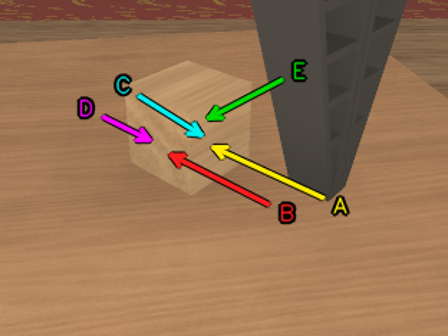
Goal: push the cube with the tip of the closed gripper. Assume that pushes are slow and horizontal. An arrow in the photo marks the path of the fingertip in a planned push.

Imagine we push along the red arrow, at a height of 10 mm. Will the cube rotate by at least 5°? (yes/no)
yes
